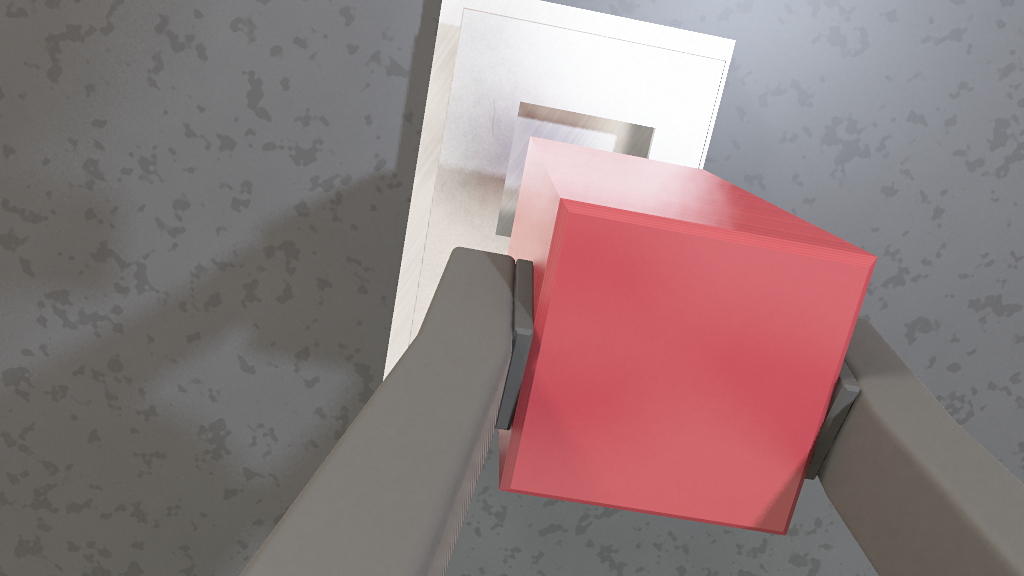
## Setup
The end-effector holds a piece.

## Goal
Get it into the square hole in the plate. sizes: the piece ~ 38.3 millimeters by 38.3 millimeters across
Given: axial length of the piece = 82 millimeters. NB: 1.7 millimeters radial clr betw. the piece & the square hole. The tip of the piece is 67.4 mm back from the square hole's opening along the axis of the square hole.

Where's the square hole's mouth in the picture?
(574, 183)
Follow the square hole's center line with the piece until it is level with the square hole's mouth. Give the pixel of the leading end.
(569, 190)
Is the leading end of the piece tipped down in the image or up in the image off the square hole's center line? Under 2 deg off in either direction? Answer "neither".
neither
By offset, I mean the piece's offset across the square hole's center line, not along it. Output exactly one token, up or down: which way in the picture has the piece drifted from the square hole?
down
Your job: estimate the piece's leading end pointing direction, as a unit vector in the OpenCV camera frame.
[-0.02, -0.28, 0.96]
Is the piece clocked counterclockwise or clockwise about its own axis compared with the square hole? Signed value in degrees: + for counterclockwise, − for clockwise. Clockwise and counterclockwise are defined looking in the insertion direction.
0
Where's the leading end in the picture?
(597, 237)
